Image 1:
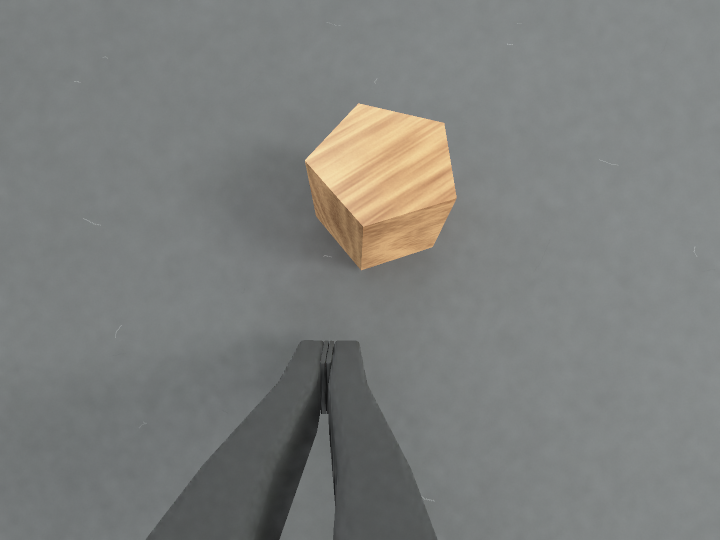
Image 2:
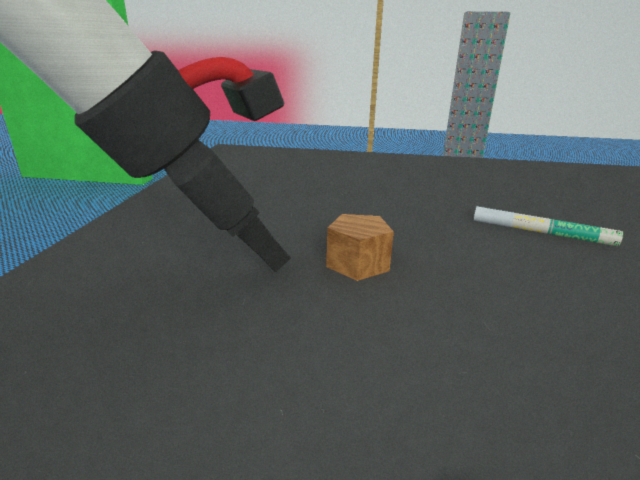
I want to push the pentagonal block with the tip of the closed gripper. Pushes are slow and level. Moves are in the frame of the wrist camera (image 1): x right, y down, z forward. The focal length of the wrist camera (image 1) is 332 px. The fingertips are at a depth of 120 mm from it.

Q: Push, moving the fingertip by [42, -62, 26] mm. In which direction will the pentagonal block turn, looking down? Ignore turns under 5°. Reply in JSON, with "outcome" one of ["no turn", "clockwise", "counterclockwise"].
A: {"outcome": "counterclockwise"}

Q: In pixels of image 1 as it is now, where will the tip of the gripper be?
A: [431, 207]

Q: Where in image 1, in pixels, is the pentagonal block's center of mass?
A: [381, 190]
